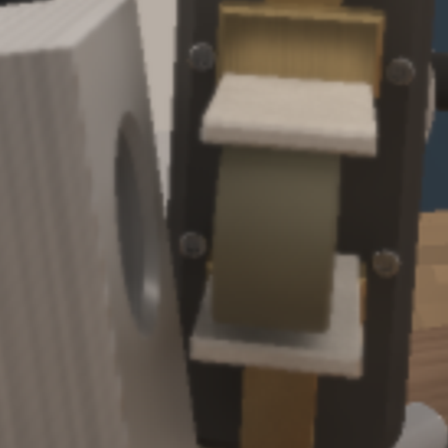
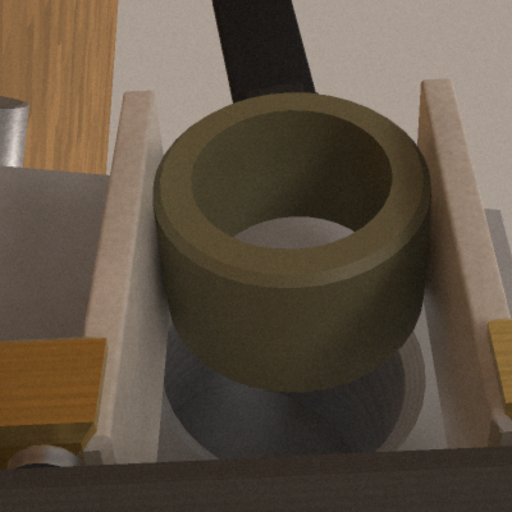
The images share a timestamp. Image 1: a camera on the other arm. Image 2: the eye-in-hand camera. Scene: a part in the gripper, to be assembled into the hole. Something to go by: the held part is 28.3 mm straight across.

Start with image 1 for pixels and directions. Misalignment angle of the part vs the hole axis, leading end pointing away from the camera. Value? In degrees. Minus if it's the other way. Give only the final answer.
-2
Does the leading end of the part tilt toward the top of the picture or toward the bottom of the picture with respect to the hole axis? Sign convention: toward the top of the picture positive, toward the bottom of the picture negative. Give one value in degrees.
10
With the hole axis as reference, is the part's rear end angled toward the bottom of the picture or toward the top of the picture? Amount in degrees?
Down, 10 deg
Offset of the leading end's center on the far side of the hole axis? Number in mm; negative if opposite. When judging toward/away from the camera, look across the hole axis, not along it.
-0.1
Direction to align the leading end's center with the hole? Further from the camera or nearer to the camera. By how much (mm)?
Further, 0.1 mm
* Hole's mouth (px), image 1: [138, 223]
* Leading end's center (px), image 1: [221, 222]
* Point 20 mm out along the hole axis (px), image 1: [273, 211]
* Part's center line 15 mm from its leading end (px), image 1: [325, 232]
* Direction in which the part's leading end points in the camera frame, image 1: [-0.99, -0.06, 0.16]
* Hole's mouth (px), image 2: [287, 355]
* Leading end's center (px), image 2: [295, 282]
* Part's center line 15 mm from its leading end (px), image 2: [292, 184]
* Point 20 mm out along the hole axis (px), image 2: [315, 238]
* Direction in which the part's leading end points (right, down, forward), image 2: [0.02, 0.81, 0.59]
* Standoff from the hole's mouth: 12.4 mm
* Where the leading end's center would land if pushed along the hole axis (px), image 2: [279, 352]
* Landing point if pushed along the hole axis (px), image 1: [138, 229]
